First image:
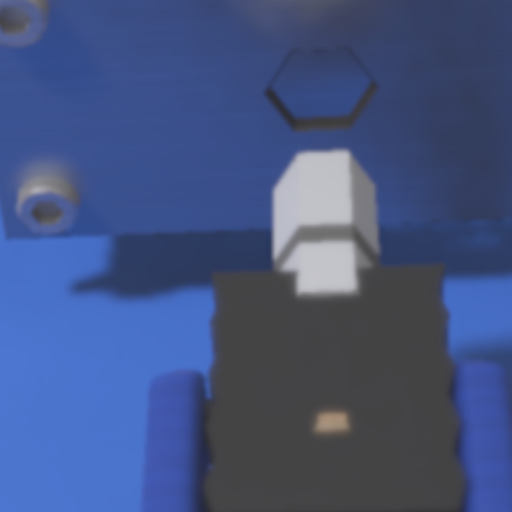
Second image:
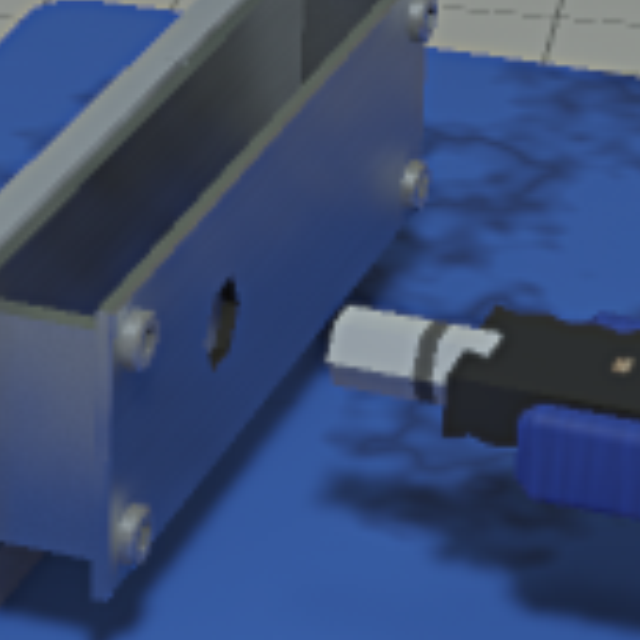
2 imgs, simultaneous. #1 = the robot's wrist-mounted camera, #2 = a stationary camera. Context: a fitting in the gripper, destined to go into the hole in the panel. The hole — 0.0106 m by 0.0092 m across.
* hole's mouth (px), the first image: [321, 90]
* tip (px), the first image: [324, 184]
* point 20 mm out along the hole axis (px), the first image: [325, 224]
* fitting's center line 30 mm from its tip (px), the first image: [331, 424]
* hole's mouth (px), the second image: [222, 323]
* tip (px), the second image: [339, 345]
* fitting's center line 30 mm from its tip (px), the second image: [591, 391]
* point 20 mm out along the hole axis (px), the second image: [386, 353]
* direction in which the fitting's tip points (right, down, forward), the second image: [-0.95, -0.12, 0.30]
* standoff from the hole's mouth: 14.3 mm
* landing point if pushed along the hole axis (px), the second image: [222, 323]
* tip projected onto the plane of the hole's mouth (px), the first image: [321, 90]
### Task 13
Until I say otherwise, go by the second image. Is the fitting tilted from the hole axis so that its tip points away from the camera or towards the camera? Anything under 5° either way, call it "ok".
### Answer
ok
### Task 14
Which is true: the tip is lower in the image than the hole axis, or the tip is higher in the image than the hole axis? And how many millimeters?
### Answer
0.0 mm
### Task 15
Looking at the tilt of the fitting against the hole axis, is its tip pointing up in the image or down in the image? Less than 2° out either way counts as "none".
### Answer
none
